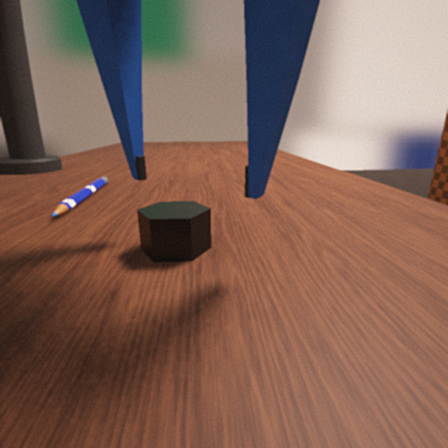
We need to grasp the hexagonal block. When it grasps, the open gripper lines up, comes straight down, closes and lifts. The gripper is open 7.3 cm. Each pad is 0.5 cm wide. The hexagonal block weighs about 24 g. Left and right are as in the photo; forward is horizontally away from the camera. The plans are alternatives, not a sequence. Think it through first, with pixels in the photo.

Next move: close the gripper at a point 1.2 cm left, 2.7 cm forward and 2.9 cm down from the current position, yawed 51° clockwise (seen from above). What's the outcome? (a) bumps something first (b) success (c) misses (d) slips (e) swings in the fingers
Open fingertips: (181, 207) and (169, 244)
Their height above the table: 0.9 cm
Way in: a finger hits the hexagonal block at (171, 217).
Answer: a

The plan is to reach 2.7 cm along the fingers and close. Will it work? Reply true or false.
Open fingertips: (147, 222) and (246, 250)
Their height above the table: 1.0 cm
Way in: clear.
The fingers overlap it by 1.4 cm from their tips.
Width at the pads: 3.5 cm
Once gripped, the pads press on it about 5° from head-on.
Weight: about 24 g
Center of mass: (175, 229), 0.2 cm horizontally from the middle of where it's gripped
The pads can hold that.
Answer: true

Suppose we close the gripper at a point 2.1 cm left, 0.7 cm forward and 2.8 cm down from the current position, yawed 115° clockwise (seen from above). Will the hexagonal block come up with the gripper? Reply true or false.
Open fingertips: (89, 243) and (212, 222)
Their height above the table: 1.0 cm
Way in: clear.
The fingers overlap it by 1.4 cm from their tips.
Width at the pads: 3.5 cm
Once gripped, the pads press on it head-on.
Weight: about 24 g
Center of mass: (175, 229), 0.7 cm horizontally from the middle of where it's gripped
The pads can hold that.
Answer: true

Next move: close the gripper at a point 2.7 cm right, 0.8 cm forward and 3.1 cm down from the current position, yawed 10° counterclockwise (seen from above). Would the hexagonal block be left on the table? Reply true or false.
Open fingertips: (186, 227) and (300, 247)
Their height above the table: 0.6 cm
Way in: a finger hits the hexagonal block at (183, 201).
Answer: true

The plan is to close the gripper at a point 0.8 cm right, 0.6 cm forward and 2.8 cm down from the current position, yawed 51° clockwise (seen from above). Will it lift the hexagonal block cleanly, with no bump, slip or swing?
Open fingertips: (206, 214) and (205, 260)
Their height above the table: 0.9 cm
Way in: clear.
The fingers overlap it by 1.5 cm from their tips.
They only catch its edge, so the first finger pushes it aside.
Answer: No.

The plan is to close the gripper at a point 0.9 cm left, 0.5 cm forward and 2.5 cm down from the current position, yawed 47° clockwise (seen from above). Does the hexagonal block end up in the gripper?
Open fingertips: (177, 210) and (172, 254)
Their height above the table: 1.3 cm
Way in: clear.
The fingers overlap it by 1.1 cm from their tips.
Width at the pads: 3.5 cm
Once gripped, the pads press on it head-on.
Weight: about 24 g
Center of mass: (175, 229), 0.0 cm horizontally from the middle of where it's gripped
The pads can hold that.
Answer: Yes
